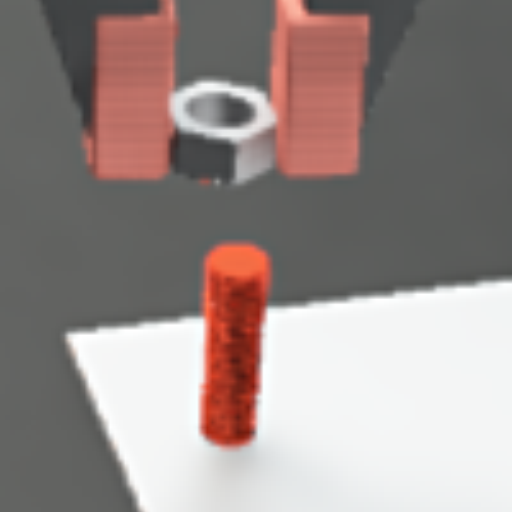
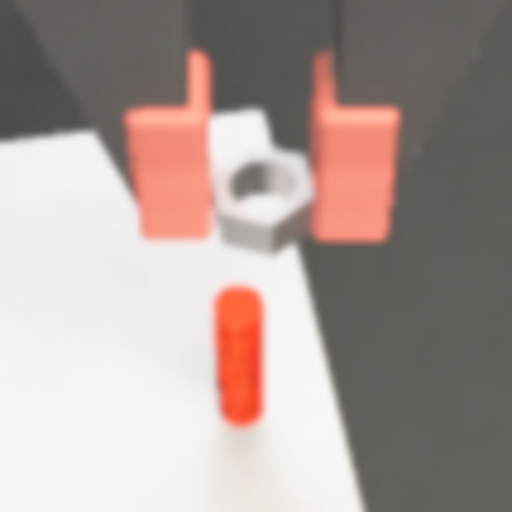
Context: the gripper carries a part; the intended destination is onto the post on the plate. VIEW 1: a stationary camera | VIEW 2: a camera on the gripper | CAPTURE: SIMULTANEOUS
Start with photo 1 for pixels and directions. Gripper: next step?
Swing the part's top 2° left, pivoting on its lower end. Move the part 3 mm right and 1 mm away from the camera. Then push it straight on.
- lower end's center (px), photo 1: (216, 157)
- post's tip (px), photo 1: (238, 260)
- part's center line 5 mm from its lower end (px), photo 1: (221, 111)
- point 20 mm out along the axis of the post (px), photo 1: (250, 78)
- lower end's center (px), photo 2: (264, 219)
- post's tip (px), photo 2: (238, 303)
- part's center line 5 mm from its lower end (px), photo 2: (261, 184)
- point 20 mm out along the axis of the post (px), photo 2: (233, 170)
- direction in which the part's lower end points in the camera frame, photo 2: [0.04, 0.52, 0.85]
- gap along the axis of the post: 12 mm
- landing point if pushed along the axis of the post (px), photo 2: (264, 296)
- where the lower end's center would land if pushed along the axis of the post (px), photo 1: (209, 266)
